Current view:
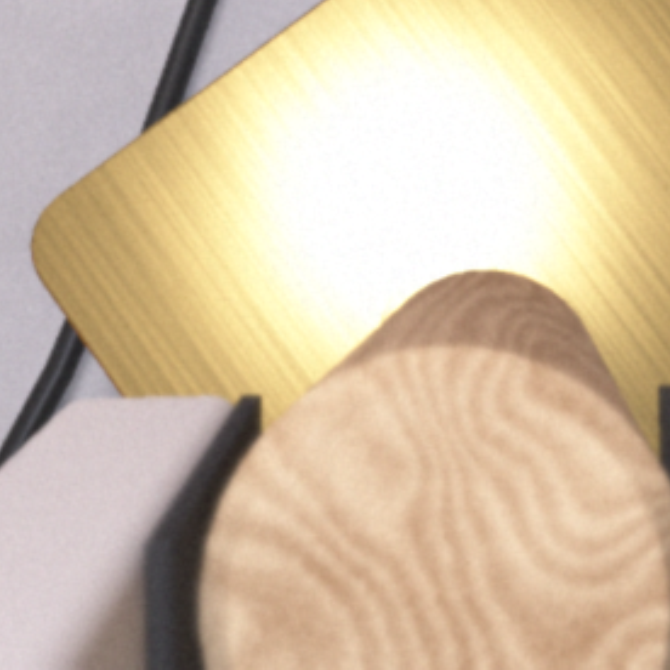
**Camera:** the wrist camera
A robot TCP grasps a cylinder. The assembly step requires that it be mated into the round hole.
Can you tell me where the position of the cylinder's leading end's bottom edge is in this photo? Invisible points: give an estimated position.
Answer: [484, 491]

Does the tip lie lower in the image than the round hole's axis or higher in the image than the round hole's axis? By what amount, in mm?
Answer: 0.0 mm

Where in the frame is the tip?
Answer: [484, 386]

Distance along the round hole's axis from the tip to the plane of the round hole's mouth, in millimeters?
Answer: Hard to tell from nearly end-on: roughly 14 to 35 mm. A look from the side would help.

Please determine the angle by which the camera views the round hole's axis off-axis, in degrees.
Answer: 5°

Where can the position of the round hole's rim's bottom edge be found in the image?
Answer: [480, 465]

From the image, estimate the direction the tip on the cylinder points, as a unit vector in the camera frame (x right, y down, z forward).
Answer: [-0.01, 0.14, 0.99]

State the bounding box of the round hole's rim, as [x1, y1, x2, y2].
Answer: [374, 246, 588, 465]

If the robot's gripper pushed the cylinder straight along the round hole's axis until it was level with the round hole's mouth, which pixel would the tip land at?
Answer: [489, 355]

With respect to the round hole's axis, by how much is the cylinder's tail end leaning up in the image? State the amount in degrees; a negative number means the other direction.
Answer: 0

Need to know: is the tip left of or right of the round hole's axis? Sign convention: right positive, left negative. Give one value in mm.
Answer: 0.9

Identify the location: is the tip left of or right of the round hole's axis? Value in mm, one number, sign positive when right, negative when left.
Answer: 0.9

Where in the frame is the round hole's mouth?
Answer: [481, 355]
